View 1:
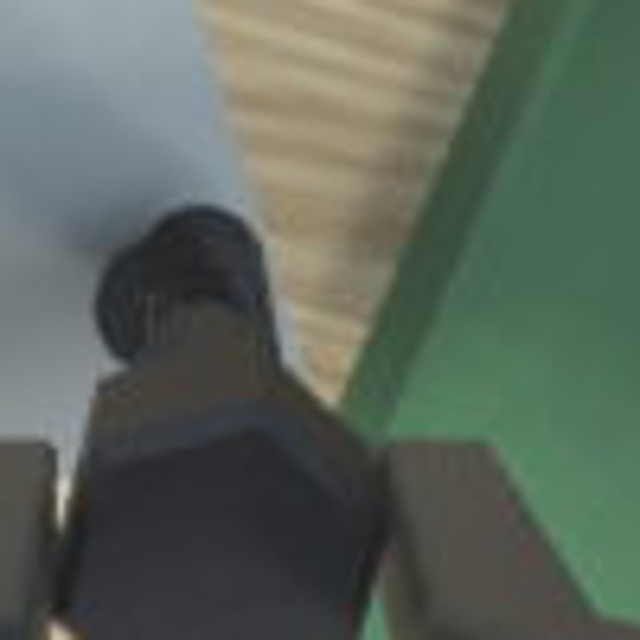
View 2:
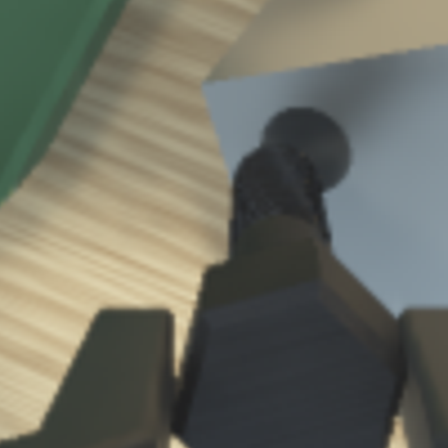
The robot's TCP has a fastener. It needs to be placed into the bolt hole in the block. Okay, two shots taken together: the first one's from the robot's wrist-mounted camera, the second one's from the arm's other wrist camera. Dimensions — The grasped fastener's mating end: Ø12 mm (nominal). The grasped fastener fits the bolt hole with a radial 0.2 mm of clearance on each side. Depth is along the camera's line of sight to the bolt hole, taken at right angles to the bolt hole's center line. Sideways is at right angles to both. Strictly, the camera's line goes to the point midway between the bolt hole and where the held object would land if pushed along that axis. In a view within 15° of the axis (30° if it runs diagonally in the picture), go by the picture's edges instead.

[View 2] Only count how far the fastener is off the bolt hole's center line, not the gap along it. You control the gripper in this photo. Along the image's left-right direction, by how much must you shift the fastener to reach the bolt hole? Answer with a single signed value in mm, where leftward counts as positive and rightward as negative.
-1 mm
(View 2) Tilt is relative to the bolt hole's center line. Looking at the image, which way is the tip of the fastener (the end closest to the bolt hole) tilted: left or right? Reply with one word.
left
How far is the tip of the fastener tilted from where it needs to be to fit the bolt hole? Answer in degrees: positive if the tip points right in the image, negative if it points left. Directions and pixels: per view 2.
-10°
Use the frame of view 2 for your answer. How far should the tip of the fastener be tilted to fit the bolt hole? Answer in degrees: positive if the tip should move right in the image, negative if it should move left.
+10°
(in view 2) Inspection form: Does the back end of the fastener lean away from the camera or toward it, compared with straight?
The back end leans 19° toward the camera.
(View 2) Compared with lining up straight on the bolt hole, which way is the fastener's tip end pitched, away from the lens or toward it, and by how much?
Away from the lens, 19°
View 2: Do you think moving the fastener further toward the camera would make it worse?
No
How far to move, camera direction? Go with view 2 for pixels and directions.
5 mm toward the camera.
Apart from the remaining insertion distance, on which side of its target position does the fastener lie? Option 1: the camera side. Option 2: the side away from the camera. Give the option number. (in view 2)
2
